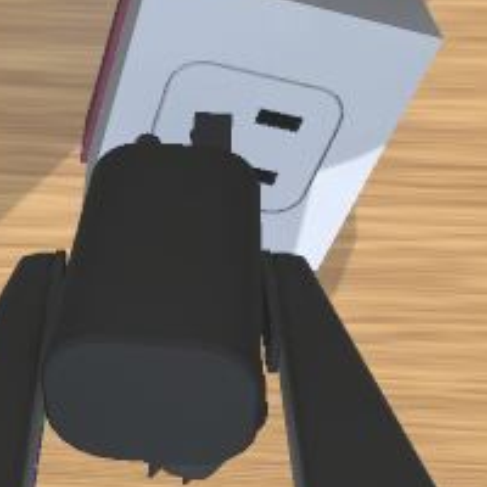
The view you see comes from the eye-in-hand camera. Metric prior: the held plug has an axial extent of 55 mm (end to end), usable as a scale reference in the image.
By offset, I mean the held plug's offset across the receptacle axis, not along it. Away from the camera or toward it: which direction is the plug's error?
Toward the camera.
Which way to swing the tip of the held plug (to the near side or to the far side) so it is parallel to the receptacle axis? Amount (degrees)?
2° to the near side
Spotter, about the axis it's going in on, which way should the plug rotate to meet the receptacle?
Clockwise
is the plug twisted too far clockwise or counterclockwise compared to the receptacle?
counterclockwise
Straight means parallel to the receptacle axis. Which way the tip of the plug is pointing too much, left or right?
It points too much to the right.
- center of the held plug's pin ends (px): (182, 144)
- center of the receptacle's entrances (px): (239, 142)
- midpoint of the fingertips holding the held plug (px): (163, 267)
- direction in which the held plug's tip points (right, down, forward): [0.09, -0.60, 0.80]
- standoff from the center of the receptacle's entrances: 4 mm
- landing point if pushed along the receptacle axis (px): (181, 130)
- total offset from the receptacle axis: 11 mm
